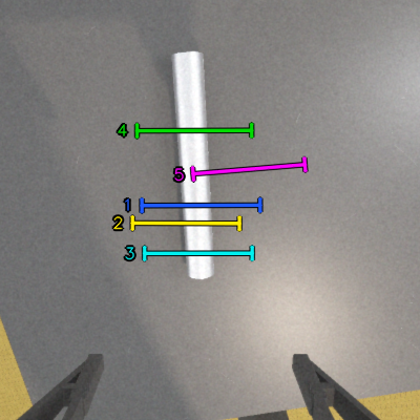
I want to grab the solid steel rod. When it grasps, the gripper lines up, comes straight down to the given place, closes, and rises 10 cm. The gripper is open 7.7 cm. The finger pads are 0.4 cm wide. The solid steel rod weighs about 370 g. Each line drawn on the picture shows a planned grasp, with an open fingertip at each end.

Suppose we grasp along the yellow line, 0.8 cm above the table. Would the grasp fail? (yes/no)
no
